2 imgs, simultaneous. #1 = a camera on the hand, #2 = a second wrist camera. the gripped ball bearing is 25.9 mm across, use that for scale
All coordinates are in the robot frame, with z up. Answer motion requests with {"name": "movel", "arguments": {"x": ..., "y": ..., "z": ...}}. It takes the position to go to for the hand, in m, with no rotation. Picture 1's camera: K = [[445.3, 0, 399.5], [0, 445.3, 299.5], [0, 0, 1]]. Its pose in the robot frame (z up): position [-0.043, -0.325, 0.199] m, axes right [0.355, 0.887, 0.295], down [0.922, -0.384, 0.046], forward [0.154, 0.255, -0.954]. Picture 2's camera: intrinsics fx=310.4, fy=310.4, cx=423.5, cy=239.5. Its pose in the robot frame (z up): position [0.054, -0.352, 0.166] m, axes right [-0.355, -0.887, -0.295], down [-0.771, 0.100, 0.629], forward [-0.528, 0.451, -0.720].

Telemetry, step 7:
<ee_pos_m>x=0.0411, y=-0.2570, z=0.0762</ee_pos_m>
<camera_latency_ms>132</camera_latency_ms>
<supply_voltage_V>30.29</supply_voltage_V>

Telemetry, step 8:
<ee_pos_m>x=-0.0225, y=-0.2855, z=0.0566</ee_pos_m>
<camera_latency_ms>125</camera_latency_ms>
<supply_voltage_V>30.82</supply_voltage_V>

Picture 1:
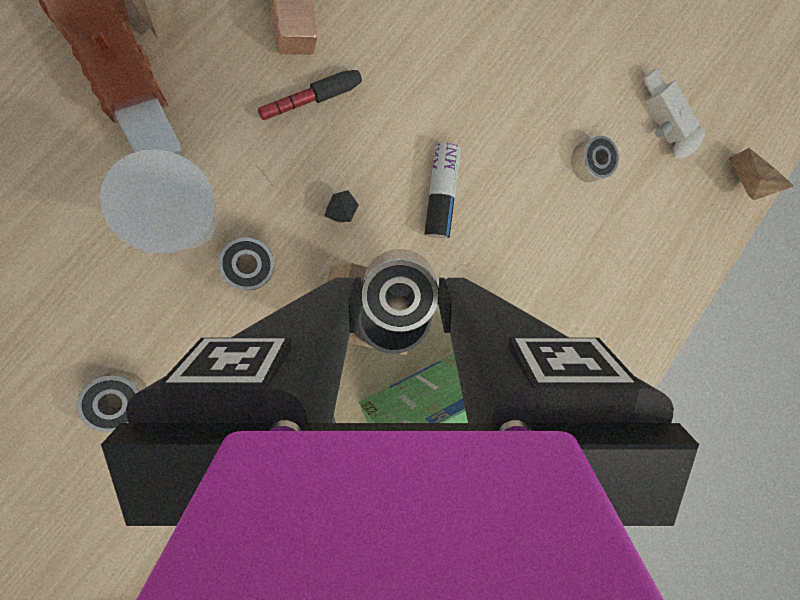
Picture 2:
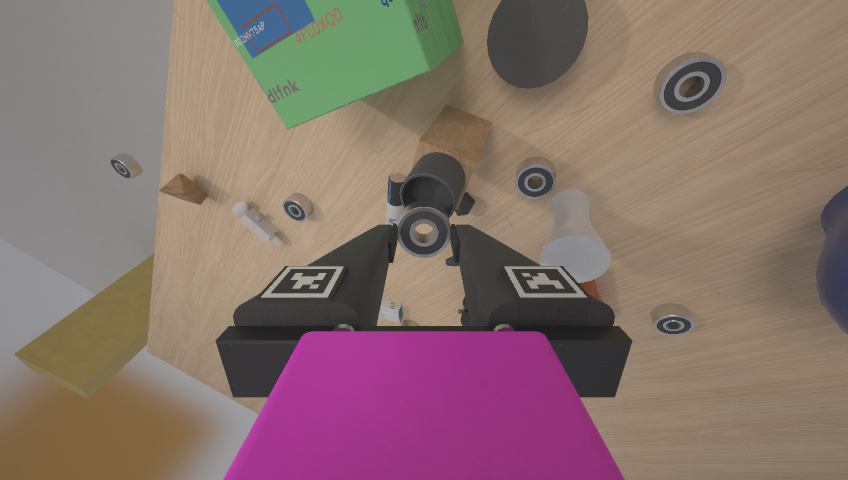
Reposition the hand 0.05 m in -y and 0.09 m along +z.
{"name": "movel", "arguments": {"x": -0.0225, "y": -0.3355, "z": 0.1466}}

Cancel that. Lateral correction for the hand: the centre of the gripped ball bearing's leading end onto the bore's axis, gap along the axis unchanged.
{"name": "movel", "arguments": {"x": -0.0120, "y": -0.2895, "z": 0.0566}}

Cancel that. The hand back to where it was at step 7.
{"name": "movel", "arguments": {"x": 0.0411, "y": -0.2570, "z": 0.0762}}
